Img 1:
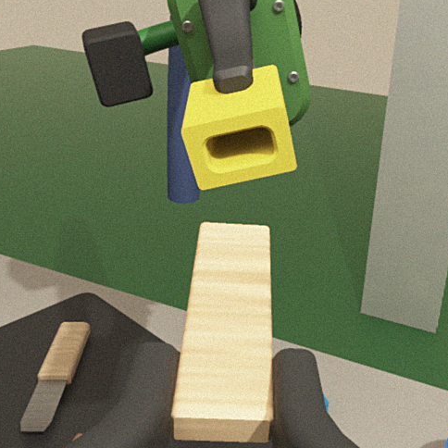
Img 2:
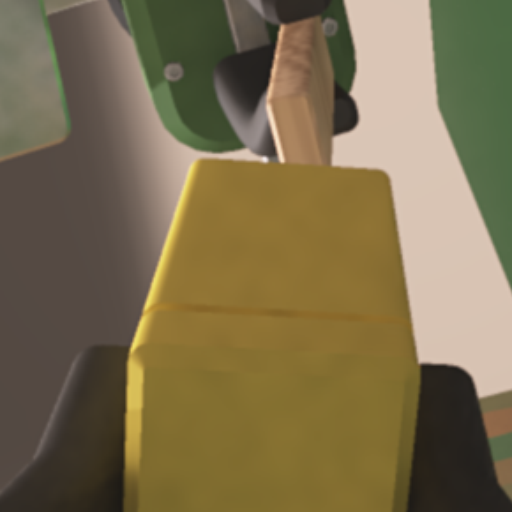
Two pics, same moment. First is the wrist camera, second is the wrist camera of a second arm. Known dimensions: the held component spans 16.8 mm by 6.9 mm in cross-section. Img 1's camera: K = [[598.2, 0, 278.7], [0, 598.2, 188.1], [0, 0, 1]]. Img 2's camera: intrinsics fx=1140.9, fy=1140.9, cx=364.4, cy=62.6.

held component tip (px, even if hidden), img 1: (234, 234)
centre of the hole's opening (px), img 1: (240, 149)
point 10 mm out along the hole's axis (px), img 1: (240, 164)
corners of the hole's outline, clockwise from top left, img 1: (202, 141), (269, 126), (276, 157), (212, 171)
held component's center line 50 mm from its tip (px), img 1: (223, 398)
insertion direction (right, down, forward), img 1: [-0.06, -0.49, 0.87]
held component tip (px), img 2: (299, 147)
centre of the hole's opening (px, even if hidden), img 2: (282, 295)
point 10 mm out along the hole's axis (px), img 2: (285, 258)
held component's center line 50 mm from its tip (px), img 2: (308, 52)
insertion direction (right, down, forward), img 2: [0.03, 0.26, -0.96]
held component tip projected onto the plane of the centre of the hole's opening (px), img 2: (290, 282)
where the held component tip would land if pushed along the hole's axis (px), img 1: (235, 152)

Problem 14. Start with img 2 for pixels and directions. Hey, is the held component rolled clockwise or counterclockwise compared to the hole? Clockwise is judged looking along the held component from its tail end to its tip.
clockwise

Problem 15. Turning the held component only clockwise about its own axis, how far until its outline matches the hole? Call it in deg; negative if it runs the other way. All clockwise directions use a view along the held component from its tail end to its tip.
-17

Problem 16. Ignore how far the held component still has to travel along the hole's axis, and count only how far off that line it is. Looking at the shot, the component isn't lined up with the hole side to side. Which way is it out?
Right

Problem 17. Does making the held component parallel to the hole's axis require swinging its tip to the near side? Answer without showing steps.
yes

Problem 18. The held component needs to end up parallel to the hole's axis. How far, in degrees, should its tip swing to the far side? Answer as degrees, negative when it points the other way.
-2

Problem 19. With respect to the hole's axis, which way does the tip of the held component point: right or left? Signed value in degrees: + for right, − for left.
-1

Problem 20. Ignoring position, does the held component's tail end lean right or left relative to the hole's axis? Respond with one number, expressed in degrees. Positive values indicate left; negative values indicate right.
-1

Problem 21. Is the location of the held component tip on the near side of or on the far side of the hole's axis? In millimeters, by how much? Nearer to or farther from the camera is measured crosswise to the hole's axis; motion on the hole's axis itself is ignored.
near side, 1.8 mm

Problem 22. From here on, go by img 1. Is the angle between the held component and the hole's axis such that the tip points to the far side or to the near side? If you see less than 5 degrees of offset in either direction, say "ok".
ok

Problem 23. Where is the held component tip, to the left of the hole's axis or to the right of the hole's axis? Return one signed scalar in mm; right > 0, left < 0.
-1.5
